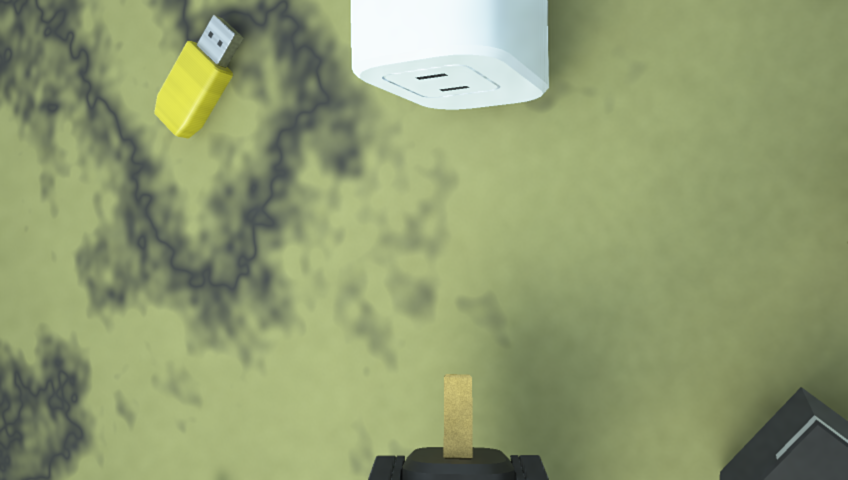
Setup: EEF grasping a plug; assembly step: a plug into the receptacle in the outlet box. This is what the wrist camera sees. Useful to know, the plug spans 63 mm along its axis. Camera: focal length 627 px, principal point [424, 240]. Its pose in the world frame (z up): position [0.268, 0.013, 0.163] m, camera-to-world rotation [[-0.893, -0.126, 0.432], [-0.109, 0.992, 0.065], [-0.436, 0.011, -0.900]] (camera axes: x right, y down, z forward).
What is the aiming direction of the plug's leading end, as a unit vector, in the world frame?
[0.20, -0.96, -0.18]
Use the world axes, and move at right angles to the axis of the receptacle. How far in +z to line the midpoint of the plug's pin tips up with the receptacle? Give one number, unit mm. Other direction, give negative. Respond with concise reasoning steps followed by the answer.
Move right ≈ -2.0 mm, along [-0.91, -0.13, -0.40]
Move away from the camera ≈ -4.5 mm, along [0.39, 0.06, -0.92]
z: -2.0 × -0.4 + -4.5 × -0.92 = 4.9 mm
=> 4.9
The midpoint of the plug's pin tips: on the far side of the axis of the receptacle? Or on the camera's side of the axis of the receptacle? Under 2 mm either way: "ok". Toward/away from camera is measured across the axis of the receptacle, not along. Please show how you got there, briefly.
Leading end at [457, 374], receptacle at [443, 82]
Gap along the axis ≈ 67.4 mm
Pushed straight in, it lands at [452, 87]
Its miss has a component of 4.8 px away from the camera
Scale that way ≈ 1.06 px/mm
Offset = 4.8 / 1.06 = 4.5 mm
=> Far side
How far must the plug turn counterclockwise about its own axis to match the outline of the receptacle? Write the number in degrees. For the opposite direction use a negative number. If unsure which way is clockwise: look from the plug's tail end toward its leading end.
23
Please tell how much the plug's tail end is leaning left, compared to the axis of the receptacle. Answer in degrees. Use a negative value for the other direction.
1
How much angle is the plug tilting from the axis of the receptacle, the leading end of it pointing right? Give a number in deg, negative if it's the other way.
1
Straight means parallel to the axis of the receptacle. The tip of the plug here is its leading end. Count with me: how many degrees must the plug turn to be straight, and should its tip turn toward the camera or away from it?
11 degrees, toward the camera.
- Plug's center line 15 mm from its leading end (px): [457, 441]
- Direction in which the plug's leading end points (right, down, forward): [0.01, -0.98, 0.19]
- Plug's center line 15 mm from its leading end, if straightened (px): [459, 438]
